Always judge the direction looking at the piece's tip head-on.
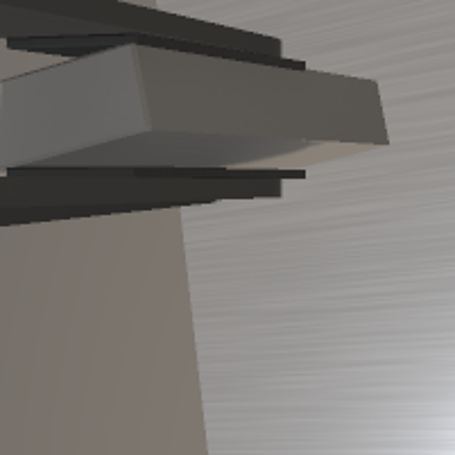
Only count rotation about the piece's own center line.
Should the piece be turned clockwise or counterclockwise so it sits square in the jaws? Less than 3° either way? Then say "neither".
Counterclockwise
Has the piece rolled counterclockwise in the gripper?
No
